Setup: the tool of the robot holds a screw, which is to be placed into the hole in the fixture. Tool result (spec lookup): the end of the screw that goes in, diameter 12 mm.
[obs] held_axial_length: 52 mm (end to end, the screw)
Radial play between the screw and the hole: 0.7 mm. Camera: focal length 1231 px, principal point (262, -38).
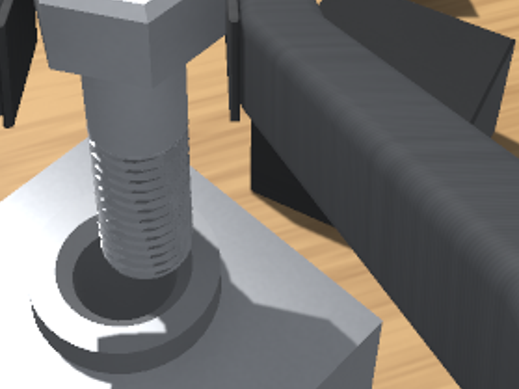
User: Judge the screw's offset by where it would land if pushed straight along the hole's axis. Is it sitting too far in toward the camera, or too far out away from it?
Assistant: Too far out away from it
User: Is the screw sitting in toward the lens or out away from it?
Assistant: out
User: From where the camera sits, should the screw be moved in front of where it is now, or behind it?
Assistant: in front
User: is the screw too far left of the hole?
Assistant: no
